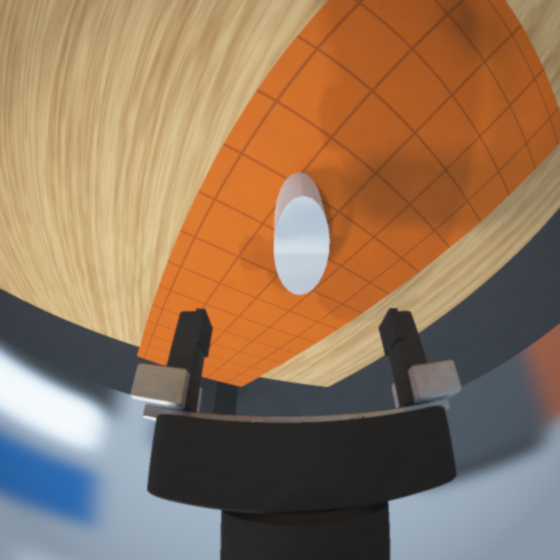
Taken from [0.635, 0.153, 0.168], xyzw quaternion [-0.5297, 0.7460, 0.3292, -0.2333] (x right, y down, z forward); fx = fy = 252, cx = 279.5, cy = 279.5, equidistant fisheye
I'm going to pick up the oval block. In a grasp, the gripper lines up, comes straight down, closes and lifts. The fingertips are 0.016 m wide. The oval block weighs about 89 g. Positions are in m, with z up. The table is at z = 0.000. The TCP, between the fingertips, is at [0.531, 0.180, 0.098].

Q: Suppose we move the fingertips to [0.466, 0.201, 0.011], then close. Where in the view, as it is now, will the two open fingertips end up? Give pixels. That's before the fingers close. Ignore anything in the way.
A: [243, 281] and [339, 281]

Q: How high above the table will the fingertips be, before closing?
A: 0.011 m

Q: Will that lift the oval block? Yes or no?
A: No
